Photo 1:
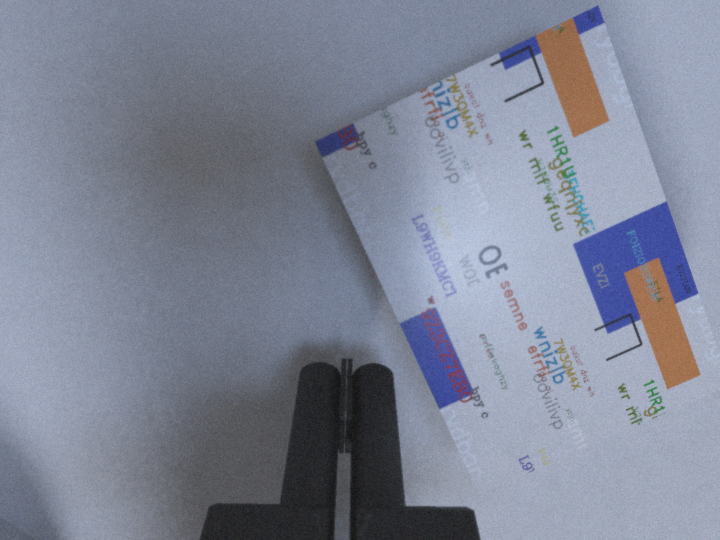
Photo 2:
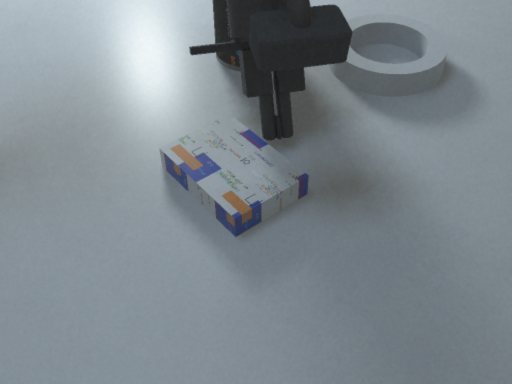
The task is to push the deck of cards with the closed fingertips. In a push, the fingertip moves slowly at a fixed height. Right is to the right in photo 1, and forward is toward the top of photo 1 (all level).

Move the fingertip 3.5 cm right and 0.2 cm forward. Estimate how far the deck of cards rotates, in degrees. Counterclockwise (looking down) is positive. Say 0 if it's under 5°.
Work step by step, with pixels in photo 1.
The push goes from [346, 376] to [473, 369].
In photo 1, it goes mostly right.
The center of mass is at [516, 264].
The push's line passes below the center of mass.
Pushing right, below the center of mass, turns it counterclockwise.
Answer: 22
